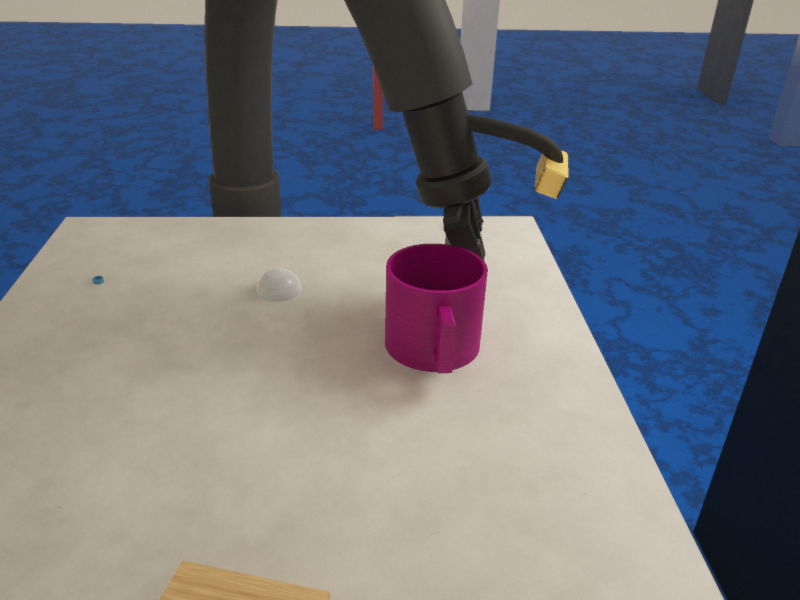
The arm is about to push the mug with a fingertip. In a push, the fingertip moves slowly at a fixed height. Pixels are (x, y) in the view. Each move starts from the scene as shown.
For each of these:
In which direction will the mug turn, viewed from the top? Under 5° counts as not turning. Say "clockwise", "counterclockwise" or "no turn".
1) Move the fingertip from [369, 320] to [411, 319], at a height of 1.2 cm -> clockwise
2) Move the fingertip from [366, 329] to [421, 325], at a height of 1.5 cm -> clockwise
